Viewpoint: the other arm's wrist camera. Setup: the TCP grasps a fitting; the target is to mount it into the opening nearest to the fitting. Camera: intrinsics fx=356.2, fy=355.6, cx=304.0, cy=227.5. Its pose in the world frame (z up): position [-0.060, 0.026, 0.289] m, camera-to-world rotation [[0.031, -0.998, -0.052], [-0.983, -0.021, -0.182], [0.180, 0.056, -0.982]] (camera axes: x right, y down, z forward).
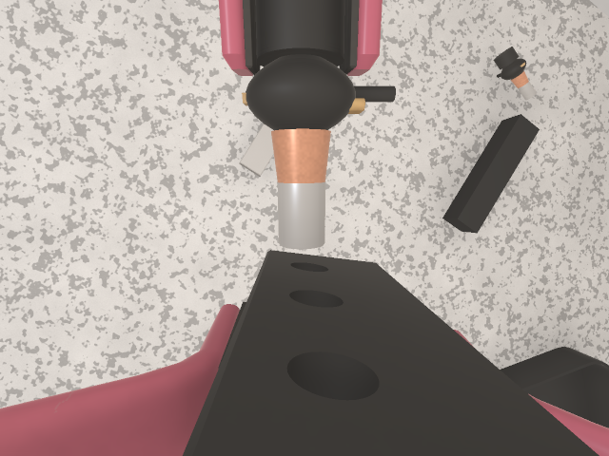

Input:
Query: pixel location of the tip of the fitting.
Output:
(301, 244)
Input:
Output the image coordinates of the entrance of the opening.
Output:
(316, 298)
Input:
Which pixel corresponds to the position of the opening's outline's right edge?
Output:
(343, 301)
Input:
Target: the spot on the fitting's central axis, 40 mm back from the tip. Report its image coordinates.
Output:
(300, 29)
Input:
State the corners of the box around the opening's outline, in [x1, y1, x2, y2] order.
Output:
[289, 290, 343, 307]
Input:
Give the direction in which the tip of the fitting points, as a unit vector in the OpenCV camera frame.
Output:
[0.01, 0.98, 0.18]
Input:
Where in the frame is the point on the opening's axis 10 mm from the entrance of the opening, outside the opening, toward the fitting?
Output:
(323, 248)
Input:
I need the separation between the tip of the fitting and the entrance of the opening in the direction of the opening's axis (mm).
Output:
10 mm
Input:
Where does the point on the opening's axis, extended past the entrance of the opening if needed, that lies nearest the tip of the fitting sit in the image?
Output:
(323, 248)
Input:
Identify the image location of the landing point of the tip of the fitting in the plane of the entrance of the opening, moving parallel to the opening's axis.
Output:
(295, 291)
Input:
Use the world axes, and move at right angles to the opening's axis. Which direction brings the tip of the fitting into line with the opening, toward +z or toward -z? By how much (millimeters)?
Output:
+z, 4 mm
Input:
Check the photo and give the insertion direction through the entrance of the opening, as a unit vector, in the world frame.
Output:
[-0.99, 0.09, -0.06]
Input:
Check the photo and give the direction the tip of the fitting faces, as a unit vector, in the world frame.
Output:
[-0.99, -0.06, -0.12]
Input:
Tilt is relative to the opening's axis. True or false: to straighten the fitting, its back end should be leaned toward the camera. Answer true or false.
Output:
false
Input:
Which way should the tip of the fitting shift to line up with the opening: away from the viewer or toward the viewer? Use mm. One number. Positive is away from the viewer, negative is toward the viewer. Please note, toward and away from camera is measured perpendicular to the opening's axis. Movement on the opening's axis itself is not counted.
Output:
-3
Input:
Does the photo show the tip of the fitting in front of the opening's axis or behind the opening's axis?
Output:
behind
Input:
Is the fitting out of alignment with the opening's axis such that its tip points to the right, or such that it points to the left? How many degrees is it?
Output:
right, 7°
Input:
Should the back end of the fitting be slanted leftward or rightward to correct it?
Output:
It should be slanted rightward.
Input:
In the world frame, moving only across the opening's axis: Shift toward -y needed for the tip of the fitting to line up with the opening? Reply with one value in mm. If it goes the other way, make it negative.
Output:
+4
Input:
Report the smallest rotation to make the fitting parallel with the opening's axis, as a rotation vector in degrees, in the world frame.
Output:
[1, 3, -8]
